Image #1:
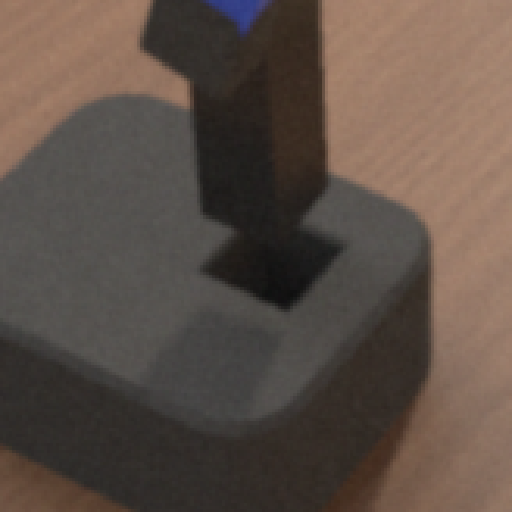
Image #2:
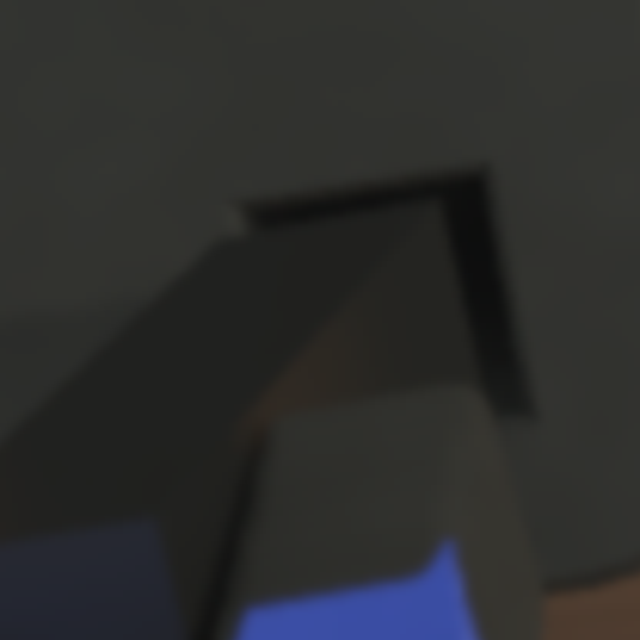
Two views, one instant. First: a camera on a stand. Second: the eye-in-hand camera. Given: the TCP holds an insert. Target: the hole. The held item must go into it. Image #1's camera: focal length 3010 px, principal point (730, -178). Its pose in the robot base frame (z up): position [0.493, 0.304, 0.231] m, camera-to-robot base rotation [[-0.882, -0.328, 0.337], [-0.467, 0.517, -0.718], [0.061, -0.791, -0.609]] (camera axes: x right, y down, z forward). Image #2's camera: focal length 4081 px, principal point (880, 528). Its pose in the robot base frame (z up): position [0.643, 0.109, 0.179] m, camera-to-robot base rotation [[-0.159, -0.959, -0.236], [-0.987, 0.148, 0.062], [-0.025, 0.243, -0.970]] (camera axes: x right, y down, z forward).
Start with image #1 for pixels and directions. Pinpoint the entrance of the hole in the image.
(274, 257)
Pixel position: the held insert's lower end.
(264, 201)
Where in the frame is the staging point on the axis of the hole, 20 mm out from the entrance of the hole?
(267, 105)
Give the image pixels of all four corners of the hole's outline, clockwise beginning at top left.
(261, 207), (346, 245), (287, 310), (201, 270)
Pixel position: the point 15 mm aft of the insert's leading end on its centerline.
(258, 95)
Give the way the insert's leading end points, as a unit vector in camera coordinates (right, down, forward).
[-0.06, 0.73, 0.68]
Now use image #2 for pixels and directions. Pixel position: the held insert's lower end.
(354, 329)
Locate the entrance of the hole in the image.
(383, 315)
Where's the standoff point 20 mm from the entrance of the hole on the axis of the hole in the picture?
(302, 425)
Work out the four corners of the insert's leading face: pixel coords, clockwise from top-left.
(218, 238), (438, 198), (490, 420), (273, 457)
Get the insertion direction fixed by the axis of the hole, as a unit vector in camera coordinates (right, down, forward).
[0.02, -0.24, 0.97]
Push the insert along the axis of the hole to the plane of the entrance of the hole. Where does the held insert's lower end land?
(381, 294)
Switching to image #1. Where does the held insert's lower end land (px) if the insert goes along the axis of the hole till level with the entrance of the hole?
(267, 254)
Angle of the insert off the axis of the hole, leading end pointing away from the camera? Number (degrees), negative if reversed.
5
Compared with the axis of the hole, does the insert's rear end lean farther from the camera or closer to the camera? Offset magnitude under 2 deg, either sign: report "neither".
Closer
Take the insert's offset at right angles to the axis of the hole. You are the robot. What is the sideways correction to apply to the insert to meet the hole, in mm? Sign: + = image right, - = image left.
+0.6 mm
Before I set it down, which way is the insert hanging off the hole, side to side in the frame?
Left
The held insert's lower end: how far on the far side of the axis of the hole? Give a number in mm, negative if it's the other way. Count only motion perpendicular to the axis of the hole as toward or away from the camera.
0.6
